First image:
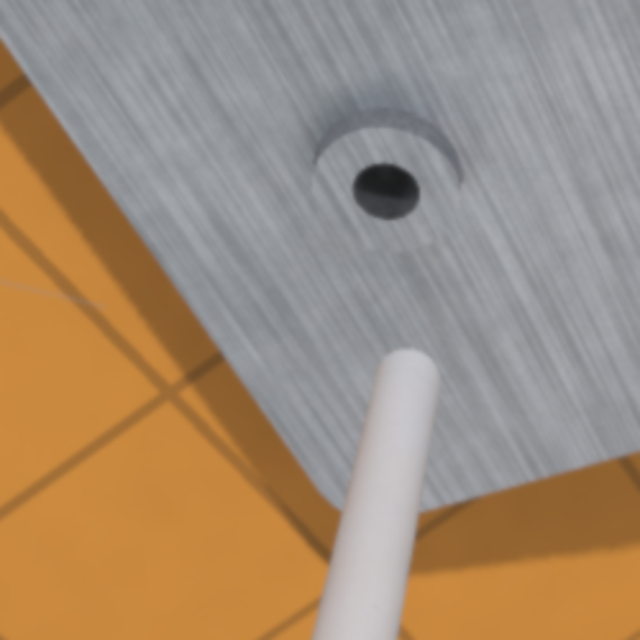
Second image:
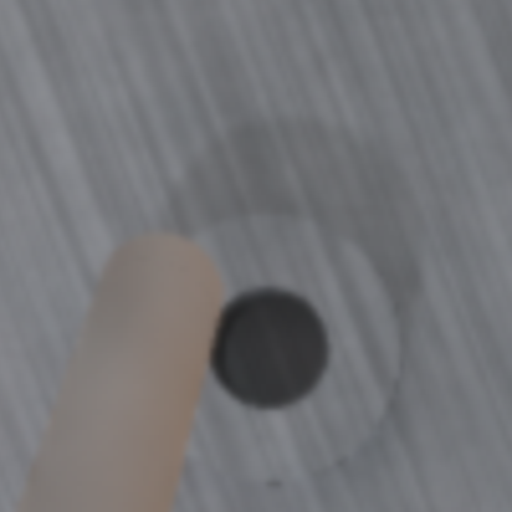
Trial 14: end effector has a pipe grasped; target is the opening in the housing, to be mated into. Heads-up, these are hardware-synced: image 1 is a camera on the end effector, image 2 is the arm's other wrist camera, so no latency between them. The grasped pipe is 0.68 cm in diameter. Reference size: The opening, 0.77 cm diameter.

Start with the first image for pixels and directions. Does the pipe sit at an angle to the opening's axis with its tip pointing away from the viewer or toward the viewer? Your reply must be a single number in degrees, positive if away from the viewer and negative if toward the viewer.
19
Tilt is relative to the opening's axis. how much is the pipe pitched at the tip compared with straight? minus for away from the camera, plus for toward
-19°
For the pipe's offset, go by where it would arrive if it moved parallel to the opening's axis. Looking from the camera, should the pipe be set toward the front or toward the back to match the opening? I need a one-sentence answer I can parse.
It should be set toward the front.
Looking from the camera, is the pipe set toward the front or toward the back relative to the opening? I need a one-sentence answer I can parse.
It is set toward the back.
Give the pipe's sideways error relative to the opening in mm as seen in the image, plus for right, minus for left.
+4.2 mm
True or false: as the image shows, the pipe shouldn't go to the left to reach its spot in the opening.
False
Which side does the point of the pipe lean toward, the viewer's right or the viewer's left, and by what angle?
The viewer's right, 3°
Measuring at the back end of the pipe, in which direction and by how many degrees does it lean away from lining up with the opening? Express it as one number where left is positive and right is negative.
+3°
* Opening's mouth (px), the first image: (386, 191)
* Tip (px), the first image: (408, 379)
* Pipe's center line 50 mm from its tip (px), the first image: (359, 615)
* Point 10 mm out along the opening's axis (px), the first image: (380, 248)
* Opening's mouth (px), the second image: (268, 348)
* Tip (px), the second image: (160, 292)
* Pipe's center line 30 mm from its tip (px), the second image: (107, 468)
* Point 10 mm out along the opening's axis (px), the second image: (257, 341)
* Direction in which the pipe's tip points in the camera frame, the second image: [-0.01, -0.39, 0.92]
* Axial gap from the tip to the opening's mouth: 29.1 mm
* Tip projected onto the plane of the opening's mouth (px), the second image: (205, 318)
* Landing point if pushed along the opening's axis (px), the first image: (422, 205)
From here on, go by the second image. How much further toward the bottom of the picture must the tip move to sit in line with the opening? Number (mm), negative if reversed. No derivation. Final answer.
1.9
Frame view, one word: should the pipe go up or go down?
down
